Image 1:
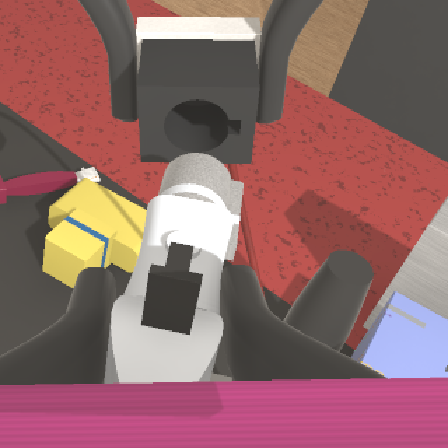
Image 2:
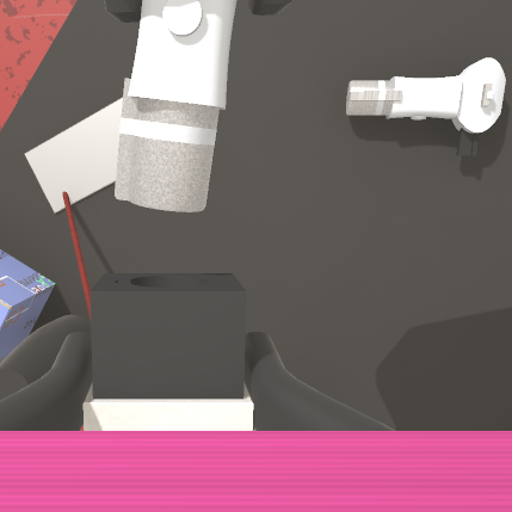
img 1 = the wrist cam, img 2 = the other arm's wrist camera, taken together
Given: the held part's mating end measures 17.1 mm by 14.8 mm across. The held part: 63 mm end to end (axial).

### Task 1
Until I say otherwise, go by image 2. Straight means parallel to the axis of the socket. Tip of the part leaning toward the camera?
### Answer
No

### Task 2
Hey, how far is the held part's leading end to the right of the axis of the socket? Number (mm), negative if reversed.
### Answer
-0.3

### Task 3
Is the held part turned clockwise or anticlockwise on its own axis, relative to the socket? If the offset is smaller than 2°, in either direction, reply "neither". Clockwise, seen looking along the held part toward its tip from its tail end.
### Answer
clockwise

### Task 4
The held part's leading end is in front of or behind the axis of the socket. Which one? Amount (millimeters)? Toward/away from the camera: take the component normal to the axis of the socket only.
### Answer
3.4 mm behind

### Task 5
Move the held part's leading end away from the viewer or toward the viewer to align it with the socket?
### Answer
toward

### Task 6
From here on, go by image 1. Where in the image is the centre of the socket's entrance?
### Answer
(196, 127)

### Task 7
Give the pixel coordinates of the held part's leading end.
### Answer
(197, 180)

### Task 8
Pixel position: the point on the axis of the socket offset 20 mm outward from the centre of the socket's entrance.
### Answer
(196, 187)

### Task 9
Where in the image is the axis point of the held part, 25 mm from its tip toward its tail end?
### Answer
(181, 256)

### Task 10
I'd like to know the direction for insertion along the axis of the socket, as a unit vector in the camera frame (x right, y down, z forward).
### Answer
[0.04, -0.73, 0.69]

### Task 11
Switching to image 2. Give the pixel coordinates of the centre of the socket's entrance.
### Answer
(168, 281)

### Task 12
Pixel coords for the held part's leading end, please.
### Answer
(166, 204)

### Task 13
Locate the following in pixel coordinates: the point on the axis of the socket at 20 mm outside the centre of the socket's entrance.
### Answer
(168, 171)

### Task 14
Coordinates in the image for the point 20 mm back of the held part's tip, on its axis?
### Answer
(179, 92)

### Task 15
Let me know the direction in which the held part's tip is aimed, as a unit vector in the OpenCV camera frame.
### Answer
[-0.12, 0.94, 0.31]

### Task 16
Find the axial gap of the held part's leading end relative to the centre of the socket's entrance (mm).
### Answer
14.1

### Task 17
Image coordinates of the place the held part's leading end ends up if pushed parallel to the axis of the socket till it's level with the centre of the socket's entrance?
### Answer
(166, 278)

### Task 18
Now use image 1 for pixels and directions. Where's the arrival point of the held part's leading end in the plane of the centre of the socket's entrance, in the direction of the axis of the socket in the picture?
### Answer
(197, 138)

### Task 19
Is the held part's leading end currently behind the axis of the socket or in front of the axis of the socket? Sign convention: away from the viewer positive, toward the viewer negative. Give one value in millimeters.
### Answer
+3.4

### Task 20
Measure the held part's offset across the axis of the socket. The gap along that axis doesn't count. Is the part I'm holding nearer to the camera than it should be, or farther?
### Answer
It's farther than it should be.
